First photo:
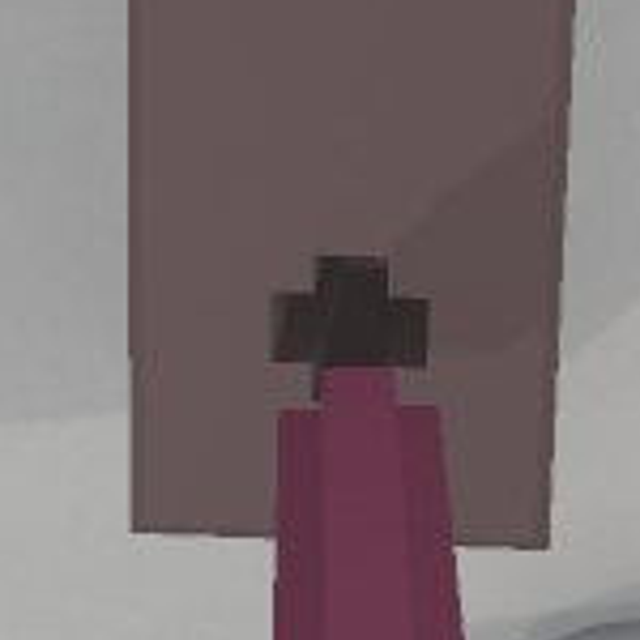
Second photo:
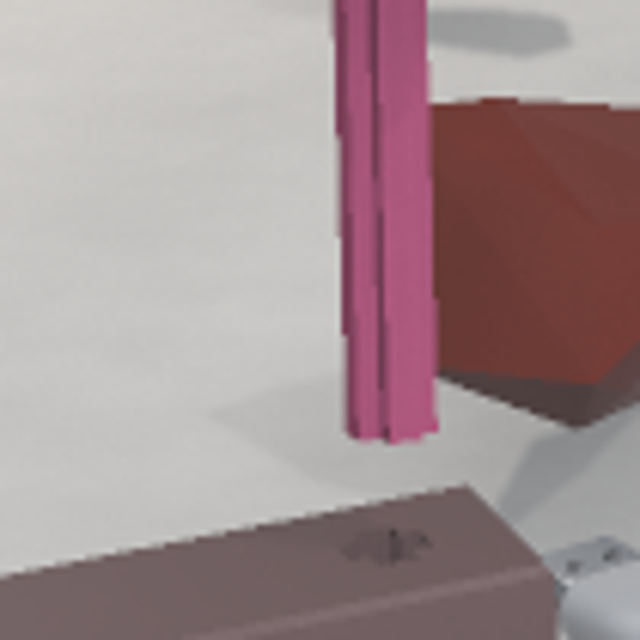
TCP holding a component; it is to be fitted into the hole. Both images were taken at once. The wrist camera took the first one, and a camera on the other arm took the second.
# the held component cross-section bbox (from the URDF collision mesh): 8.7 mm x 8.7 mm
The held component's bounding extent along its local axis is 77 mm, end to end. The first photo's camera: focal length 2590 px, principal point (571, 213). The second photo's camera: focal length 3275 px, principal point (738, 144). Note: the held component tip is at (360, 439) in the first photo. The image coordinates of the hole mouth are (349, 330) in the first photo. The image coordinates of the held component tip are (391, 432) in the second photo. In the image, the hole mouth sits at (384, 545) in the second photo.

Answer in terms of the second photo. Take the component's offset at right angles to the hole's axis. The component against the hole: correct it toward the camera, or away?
toward the camera

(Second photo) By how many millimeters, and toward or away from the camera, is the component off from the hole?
2.1 mm away from the camera.

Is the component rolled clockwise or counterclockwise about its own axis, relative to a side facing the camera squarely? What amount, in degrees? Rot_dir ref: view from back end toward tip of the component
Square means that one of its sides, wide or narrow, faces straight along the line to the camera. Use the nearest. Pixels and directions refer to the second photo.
Unclear from this view: probably between 1 degree clockwise and 33 degrees counterclockwise. I'd look again from closer, or from another side.

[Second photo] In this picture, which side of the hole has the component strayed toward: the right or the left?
It has strayed toward the right.

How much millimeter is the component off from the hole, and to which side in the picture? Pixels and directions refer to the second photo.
1.5 mm to the right

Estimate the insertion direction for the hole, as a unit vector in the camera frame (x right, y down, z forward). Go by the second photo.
[0.03, 0.96, 0.29]

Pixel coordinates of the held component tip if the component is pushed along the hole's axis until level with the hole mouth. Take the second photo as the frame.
(398, 536)

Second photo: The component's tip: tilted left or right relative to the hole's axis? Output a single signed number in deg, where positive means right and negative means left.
-2

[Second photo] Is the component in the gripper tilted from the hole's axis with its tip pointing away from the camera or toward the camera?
toward

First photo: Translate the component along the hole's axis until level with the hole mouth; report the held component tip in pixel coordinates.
(375, 364)

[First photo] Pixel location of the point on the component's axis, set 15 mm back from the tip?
(365, 574)

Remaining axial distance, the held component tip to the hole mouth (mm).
11.8 mm

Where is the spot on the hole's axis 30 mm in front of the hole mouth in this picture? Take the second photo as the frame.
(366, 275)

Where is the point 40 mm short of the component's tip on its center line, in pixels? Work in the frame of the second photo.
(381, 54)

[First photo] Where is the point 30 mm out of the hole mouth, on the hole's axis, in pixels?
(298, 543)
